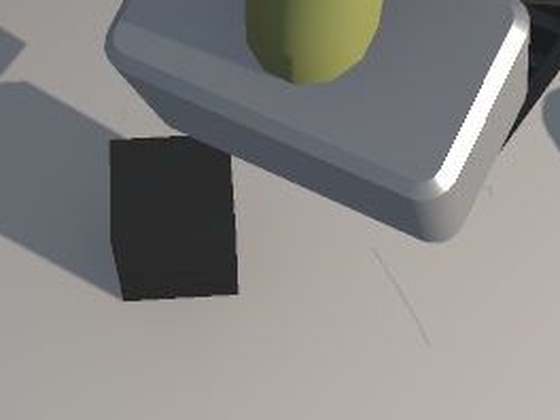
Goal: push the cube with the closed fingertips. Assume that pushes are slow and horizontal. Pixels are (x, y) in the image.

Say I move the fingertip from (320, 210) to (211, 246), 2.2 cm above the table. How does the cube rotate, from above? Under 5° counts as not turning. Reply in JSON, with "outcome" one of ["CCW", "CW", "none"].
{"outcome": "CW"}
